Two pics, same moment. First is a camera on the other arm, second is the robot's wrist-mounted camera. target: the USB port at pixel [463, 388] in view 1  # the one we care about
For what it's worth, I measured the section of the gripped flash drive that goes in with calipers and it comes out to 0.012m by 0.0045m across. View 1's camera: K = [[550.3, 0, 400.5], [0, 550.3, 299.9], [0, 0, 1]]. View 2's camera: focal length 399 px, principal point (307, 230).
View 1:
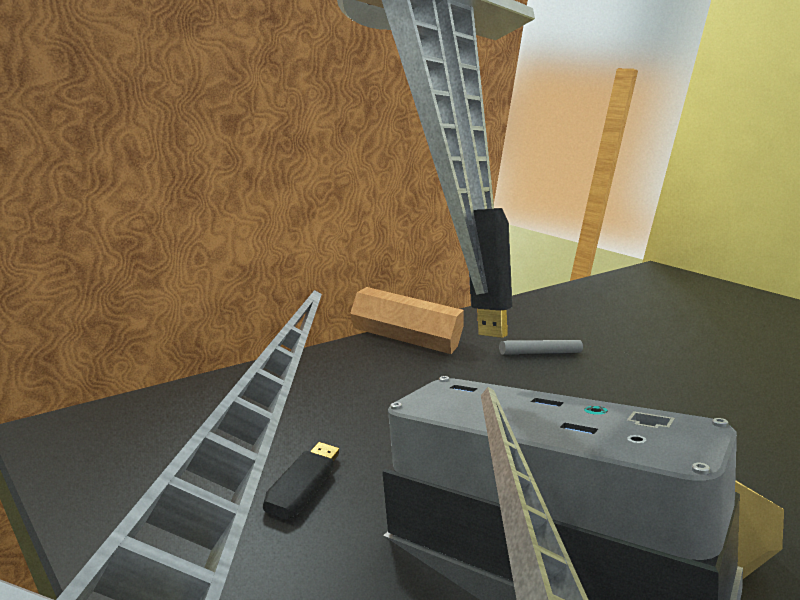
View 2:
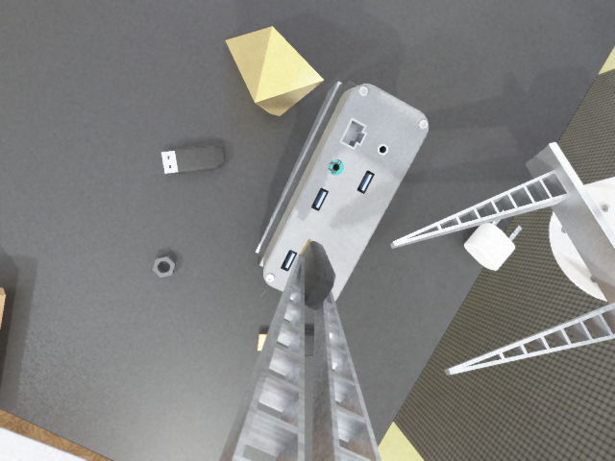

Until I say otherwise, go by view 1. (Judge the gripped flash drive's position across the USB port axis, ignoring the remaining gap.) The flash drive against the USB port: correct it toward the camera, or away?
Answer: away

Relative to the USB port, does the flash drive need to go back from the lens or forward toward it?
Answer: Back from the lens, 8.8 mm.

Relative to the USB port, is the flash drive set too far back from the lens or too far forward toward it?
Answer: Too far forward toward the lens, 8.8 mm.

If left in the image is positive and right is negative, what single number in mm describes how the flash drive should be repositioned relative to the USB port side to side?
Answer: +14.1 mm

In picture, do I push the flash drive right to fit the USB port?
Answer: No
